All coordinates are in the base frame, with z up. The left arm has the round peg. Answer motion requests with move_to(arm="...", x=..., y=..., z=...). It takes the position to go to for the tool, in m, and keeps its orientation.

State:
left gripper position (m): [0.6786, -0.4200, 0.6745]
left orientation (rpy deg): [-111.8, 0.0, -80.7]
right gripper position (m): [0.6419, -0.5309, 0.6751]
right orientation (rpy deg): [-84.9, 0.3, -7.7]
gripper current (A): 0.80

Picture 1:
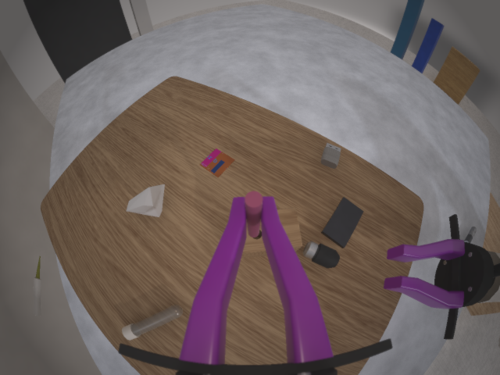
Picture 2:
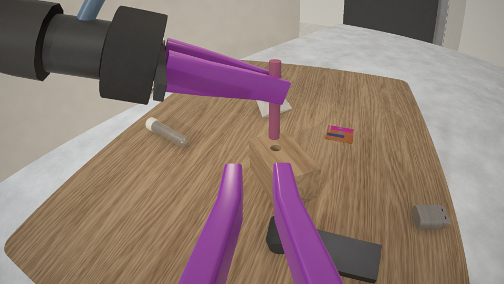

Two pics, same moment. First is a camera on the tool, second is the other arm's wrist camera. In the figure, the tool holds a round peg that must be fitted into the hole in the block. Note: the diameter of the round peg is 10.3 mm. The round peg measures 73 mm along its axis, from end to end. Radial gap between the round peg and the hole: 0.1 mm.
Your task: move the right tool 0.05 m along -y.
move_to(arm="right", x=0.6419, y=-0.5809, z=0.6751)
